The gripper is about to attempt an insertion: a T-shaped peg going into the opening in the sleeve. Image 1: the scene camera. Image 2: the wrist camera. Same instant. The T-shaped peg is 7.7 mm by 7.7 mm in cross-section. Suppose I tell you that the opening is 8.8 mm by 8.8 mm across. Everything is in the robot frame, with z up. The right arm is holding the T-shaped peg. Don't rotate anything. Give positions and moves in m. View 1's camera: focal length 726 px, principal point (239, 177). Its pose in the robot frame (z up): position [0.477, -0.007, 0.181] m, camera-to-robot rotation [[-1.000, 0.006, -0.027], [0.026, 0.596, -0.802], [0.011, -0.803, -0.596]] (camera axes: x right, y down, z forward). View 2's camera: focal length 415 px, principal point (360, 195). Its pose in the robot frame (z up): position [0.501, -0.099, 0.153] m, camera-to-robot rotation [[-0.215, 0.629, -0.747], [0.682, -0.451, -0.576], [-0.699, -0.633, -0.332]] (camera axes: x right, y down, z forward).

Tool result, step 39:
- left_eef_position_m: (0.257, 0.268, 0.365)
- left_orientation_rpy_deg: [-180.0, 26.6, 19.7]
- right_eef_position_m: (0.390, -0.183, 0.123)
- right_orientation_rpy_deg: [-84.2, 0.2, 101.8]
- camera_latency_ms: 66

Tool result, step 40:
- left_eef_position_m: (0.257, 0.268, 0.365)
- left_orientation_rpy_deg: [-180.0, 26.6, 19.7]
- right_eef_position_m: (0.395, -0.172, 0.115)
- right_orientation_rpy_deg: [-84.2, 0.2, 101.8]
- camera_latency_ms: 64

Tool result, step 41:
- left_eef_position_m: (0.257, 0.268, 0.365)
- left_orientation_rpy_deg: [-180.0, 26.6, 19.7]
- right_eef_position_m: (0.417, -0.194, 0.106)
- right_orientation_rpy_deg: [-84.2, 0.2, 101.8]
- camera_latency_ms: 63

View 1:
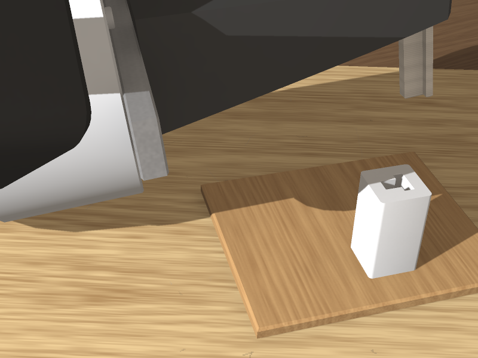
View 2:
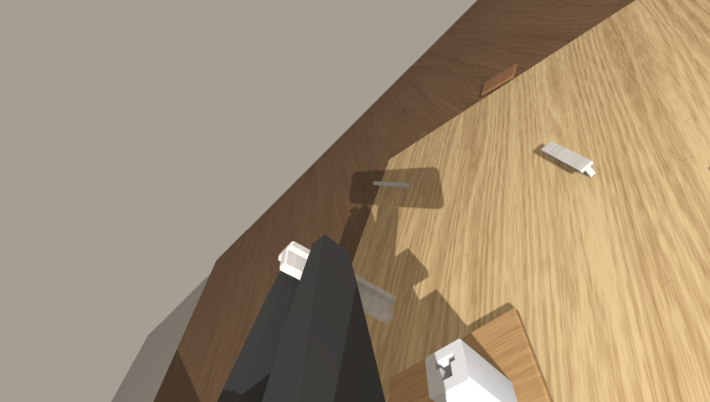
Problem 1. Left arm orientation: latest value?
[-180.0, 26.6, 19.7]
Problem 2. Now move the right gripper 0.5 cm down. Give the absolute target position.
(0.417, -0.194, 0.101)
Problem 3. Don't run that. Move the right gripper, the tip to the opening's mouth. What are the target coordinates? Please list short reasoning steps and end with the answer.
Now at (0.417, -0.194, 0.106)
Move by (-0.001, -0.006, -0.037)
x: 0.417 - 0.001 = 0.416
y: -0.194 - 0.006 = -0.200
z: 0.106 - 0.037 = 0.069
Answer: (0.416, -0.200, 0.069)
